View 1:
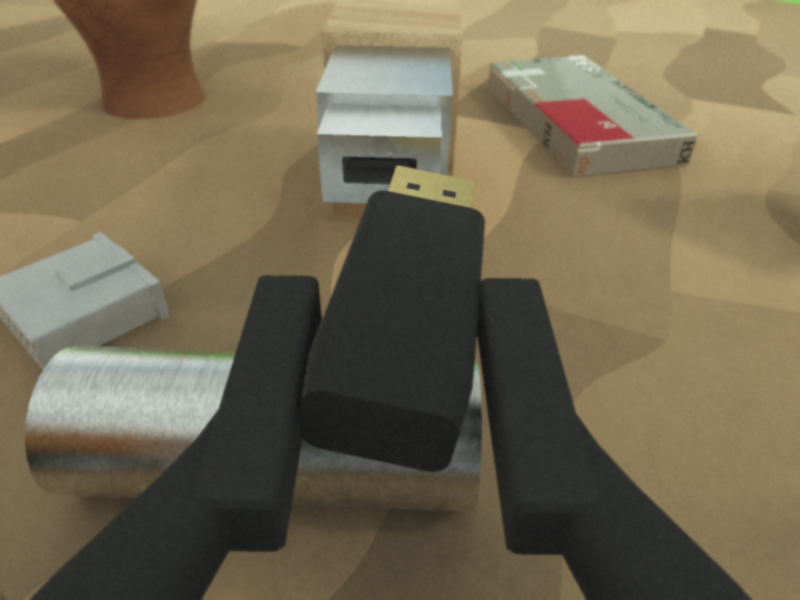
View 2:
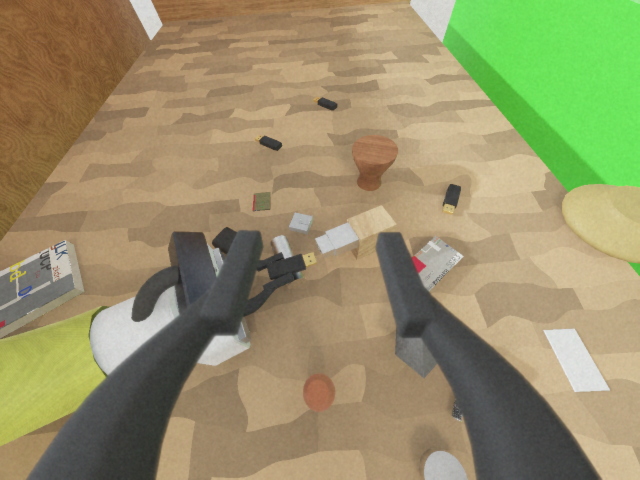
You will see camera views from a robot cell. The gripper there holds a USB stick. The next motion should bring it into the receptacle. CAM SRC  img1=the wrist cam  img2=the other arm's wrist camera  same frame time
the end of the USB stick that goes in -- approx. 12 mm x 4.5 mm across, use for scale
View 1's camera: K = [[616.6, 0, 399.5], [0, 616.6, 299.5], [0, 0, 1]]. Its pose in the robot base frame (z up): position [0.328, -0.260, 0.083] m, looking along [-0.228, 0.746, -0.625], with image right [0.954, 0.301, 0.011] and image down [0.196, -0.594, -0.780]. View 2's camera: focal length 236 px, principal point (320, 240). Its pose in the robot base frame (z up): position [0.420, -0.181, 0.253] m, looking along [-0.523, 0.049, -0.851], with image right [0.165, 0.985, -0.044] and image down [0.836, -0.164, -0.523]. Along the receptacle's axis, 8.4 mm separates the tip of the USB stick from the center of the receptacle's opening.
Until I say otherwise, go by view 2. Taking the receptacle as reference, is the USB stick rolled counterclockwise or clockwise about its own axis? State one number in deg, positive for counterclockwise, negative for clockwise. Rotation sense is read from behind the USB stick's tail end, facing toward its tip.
-8

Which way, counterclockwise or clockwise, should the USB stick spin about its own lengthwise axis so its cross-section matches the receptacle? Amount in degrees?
8° counterclockwise

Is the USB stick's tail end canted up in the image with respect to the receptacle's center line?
Yes

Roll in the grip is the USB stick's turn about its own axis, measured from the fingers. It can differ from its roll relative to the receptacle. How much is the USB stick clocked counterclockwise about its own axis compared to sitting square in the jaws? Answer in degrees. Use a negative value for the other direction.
-8

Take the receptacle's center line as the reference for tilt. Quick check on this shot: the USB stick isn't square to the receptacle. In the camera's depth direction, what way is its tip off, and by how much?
Toward the camera, 2°

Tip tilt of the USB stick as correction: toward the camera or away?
As correction, the tip should be tilted 2° away from the camera.

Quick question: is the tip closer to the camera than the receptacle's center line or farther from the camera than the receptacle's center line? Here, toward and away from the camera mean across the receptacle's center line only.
Closer

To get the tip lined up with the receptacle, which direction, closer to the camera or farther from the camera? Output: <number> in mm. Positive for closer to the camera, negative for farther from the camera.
-6
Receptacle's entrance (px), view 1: (379, 170)
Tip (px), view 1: (432, 185)
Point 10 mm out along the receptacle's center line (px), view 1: (375, 200)
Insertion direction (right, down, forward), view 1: [0.04, -0.62, 0.78]
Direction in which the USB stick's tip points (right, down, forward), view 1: [0.15, -0.61, 0.78]
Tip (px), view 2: (315, 257)
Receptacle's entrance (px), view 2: (319, 249)
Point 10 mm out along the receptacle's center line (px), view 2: (310, 252)
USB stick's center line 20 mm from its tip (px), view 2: (296, 263)
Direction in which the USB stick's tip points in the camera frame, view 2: [0.95, -0.29, 0.14]
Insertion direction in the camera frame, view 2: [0.91, -0.38, 0.18]
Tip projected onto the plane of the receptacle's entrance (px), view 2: (322, 254)
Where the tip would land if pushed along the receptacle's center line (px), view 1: (432, 160)

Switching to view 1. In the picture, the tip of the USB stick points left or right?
right

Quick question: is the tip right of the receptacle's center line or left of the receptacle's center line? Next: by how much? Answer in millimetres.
9 mm right

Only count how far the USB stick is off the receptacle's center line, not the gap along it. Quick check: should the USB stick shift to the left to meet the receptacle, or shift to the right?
It should shift to the left.
